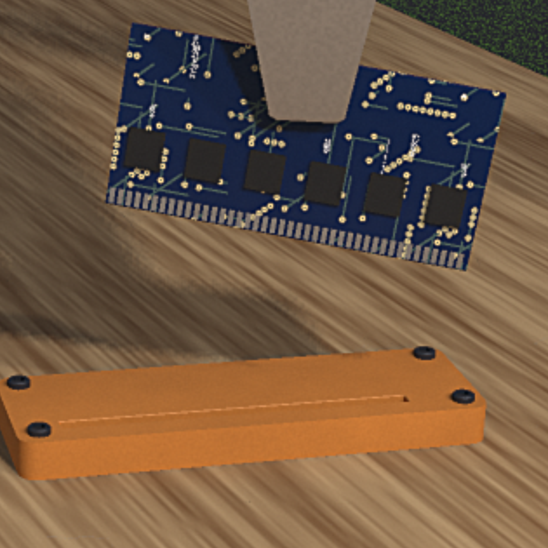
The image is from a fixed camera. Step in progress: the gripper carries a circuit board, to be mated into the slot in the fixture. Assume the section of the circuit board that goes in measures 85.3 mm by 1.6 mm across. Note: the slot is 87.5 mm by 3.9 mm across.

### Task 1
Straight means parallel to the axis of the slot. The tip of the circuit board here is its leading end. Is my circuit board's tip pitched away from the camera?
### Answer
No.
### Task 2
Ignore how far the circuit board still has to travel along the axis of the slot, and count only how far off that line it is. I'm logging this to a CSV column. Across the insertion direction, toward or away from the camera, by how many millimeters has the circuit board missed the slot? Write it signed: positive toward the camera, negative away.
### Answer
4.7
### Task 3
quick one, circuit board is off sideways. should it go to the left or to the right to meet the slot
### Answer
to the left
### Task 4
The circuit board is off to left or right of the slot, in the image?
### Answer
Right
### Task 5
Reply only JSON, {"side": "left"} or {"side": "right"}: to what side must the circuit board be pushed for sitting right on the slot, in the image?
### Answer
{"side": "left"}
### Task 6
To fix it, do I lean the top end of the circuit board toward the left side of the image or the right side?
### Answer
Left side
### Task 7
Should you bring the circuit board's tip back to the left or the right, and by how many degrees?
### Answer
The right, 8°
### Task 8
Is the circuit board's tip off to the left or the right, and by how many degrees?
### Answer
The left, 8°
